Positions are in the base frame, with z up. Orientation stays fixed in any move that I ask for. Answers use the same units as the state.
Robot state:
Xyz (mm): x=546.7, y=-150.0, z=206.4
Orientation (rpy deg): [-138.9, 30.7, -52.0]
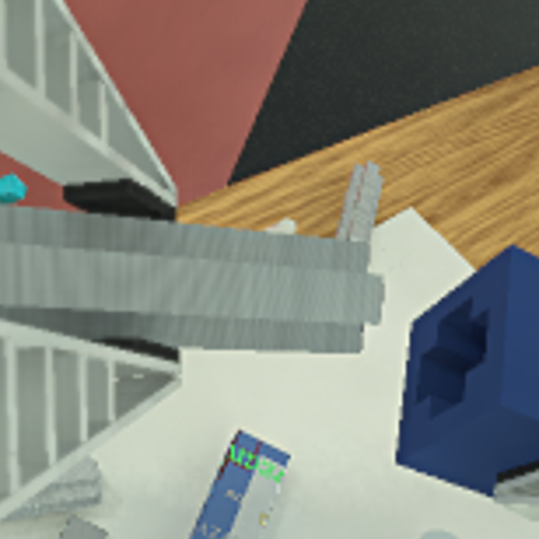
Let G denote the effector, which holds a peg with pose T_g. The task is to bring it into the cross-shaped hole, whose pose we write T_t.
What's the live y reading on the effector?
-150.0
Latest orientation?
[-138.9, 30.7, -52.0]
